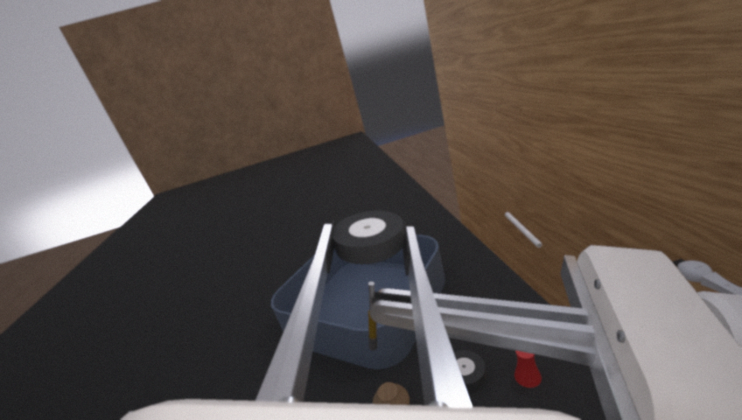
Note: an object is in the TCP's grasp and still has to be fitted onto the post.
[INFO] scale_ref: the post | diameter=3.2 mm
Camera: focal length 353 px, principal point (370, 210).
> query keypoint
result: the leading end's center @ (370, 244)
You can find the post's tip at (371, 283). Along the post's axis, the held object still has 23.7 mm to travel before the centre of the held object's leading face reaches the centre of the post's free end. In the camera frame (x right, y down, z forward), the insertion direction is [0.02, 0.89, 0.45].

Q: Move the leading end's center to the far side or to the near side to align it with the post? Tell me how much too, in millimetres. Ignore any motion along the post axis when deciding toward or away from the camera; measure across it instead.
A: 1.1 mm to the near side

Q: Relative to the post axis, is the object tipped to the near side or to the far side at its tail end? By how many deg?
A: 1° to the far side

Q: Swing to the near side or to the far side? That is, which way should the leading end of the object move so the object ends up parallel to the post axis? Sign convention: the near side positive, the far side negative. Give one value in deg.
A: -1

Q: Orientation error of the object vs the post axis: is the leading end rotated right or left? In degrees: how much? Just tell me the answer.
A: 8° right

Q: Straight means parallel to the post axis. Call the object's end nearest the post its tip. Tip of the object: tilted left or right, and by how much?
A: Right by 8°
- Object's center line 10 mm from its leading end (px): (367, 227)
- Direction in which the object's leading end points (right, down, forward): [0.16, 0.89, 0.43]
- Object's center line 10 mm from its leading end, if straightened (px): (370, 227)
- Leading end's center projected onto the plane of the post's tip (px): (371, 282)
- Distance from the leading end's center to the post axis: 1.1 mm
